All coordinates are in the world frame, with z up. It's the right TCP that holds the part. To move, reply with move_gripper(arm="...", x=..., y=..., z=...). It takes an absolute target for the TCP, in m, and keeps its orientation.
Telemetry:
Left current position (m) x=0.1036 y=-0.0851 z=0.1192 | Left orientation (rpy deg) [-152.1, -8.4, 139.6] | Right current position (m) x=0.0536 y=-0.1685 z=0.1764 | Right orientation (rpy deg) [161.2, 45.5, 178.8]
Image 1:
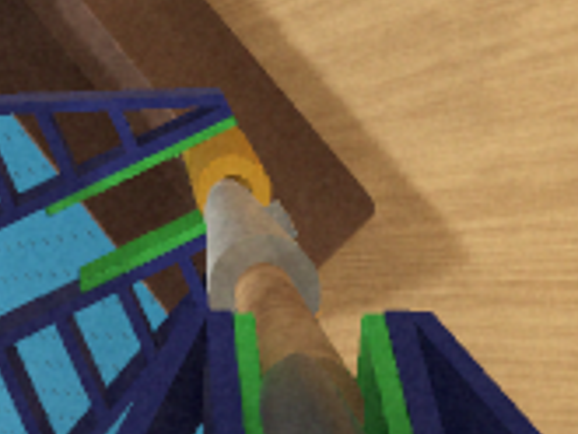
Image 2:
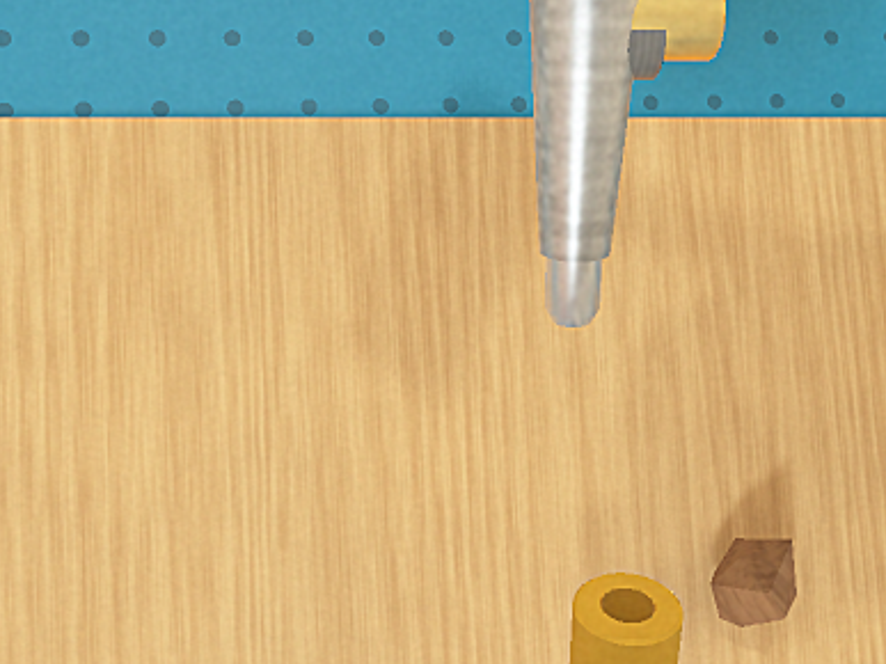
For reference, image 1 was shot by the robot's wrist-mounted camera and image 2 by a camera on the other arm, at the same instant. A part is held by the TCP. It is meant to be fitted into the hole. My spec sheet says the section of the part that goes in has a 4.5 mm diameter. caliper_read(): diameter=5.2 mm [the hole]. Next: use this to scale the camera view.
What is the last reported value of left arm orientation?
[-152.1, -8.4, 139.6]
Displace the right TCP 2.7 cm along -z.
move_gripper(arm="right", x=0.0536, y=-0.1685, z=0.1494)
